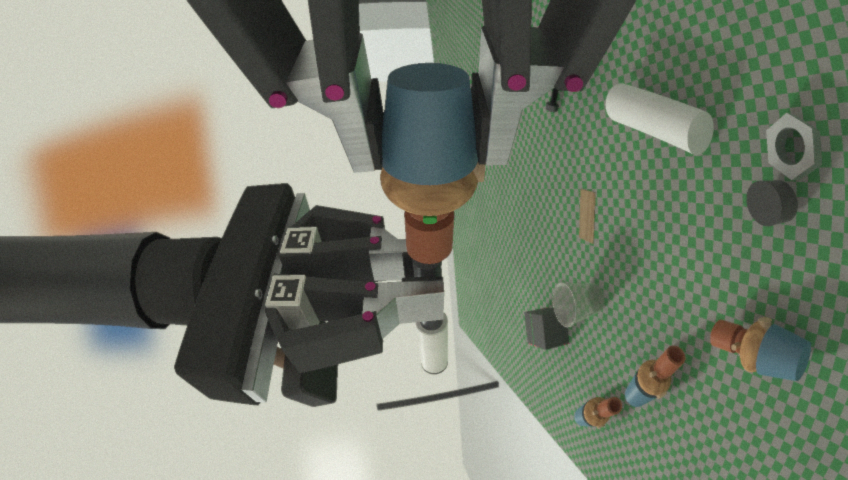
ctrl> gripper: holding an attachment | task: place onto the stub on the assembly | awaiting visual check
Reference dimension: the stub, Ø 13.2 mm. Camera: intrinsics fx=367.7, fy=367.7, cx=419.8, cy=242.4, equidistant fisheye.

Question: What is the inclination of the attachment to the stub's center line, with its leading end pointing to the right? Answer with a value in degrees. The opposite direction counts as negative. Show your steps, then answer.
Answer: Leading end at [429, 246]
50 mm back along its center line: [428, 141]
If it were straight, that would be at [422, 142]
The difference has a component of 6.7 px to the right
At about 3.14 px/mm, that's 6.7 / 3.14 = 2.1 mm
Its rear end leans asin(2.1 / 50) = 2° that way, so its leading end points to the left
=> -2

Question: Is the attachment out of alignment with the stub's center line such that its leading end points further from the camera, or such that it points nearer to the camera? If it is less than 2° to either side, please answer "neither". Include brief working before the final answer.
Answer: If it were straight, the attachment would be seen about 42° from end-on
It's seen about 42° from end-on
Its rear end leans 42 - 42 = 0°
=> neither

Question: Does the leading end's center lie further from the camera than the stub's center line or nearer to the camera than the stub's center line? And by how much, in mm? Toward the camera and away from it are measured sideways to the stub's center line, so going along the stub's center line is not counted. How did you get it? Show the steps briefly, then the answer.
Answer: Leading end at [429, 246], stub at [426, 258]
Gap along the axis ≈ 14.7 mm
Pushed straight on, it lands at [430, 268]
Its miss has a component of 10.7 px nearer to the camera
Scale that way ≈ 1.74 px/mm
Offset = 10.7 / 1.74 = 6.1 mm
=> nearer, 6.1 mm
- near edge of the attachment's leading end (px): [430, 264]
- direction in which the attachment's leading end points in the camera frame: [0.02, 0.68, 0.74]
